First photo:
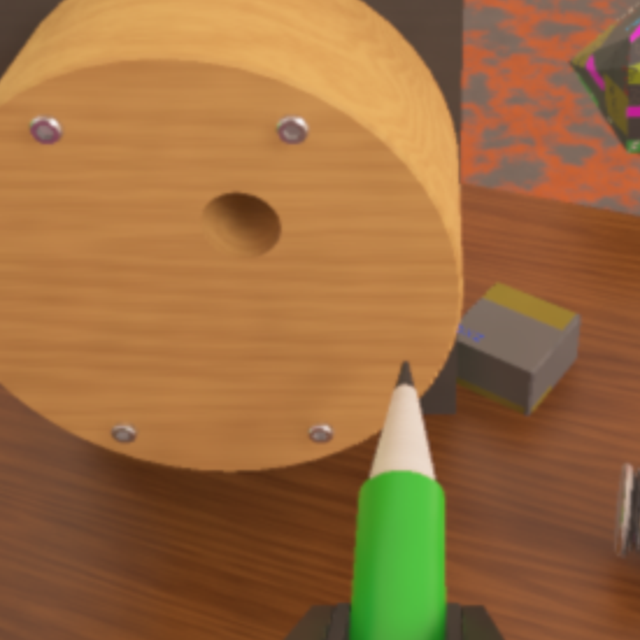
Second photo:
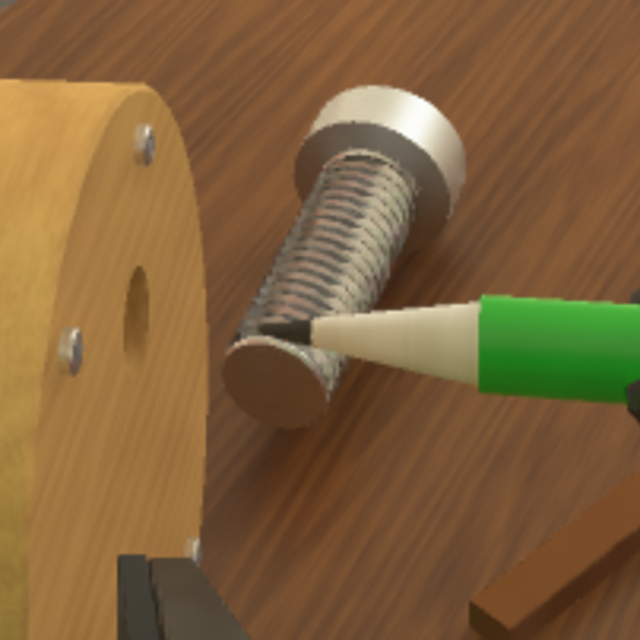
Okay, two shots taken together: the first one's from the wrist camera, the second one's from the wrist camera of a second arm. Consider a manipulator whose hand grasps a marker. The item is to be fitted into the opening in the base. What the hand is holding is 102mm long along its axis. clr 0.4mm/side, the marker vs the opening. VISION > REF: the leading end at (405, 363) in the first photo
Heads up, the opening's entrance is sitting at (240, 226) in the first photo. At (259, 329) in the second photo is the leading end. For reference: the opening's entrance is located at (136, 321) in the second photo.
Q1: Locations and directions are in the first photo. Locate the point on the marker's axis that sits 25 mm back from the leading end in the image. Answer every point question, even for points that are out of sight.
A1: (402, 472)

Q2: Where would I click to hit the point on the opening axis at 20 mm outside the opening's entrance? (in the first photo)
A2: (221, 300)

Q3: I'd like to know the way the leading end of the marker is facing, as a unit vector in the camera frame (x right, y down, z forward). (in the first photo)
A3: [0.00, -0.60, 0.80]

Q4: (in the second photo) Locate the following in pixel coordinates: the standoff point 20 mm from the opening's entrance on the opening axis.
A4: (297, 332)

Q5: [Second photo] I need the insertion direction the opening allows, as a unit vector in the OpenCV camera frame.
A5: [-0.96, -0.01, 0.28]

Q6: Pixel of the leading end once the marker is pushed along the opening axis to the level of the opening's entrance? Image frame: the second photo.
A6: (193, 324)

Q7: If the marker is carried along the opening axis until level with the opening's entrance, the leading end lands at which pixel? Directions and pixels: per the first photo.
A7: (406, 329)

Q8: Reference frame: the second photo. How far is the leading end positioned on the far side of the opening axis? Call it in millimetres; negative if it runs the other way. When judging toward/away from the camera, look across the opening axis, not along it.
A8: 36.1

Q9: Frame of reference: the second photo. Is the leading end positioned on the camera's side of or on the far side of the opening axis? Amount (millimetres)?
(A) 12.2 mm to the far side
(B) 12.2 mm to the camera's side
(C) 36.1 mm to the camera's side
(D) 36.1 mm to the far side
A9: D

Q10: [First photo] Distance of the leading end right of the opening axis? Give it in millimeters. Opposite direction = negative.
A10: 31.2
